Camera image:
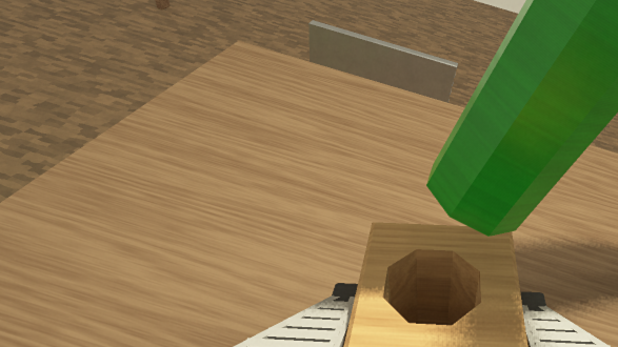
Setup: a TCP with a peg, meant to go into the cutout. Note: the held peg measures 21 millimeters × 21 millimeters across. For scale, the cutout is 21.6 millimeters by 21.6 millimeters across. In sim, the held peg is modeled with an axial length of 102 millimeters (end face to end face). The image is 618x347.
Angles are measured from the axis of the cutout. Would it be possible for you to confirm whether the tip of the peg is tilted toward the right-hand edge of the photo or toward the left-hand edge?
It is tilted toward the left-hand edge.
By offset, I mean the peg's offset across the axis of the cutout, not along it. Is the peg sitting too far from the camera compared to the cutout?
Yes
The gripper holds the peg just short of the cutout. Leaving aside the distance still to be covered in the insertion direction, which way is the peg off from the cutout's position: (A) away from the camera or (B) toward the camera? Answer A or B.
A
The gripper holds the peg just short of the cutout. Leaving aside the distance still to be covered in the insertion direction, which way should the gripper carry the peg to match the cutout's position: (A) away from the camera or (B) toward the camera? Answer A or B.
B
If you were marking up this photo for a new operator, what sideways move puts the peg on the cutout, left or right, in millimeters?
Left, 7.5 mm
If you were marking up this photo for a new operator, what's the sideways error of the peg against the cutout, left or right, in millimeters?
Right, 7.5 mm
